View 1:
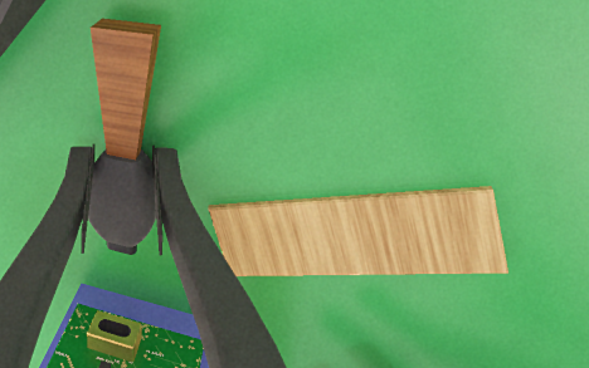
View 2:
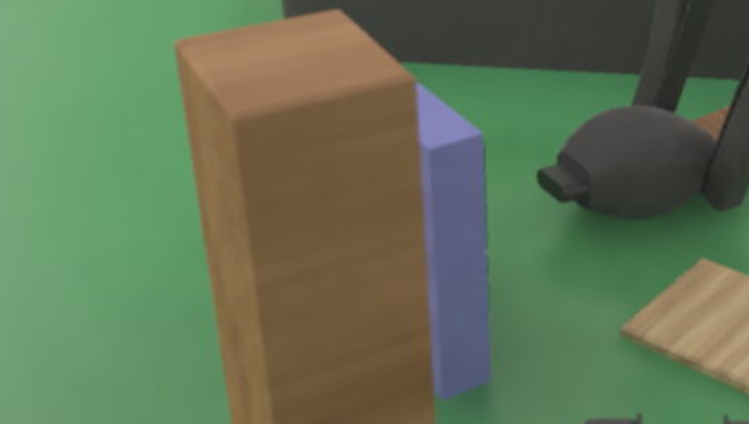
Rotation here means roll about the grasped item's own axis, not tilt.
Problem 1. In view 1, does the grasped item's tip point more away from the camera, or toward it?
away

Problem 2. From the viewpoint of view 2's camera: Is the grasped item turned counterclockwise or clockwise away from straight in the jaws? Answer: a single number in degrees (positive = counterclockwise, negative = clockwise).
18

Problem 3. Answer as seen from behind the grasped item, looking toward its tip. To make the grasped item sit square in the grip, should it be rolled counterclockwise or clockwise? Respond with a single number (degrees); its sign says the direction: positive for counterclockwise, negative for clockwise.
18
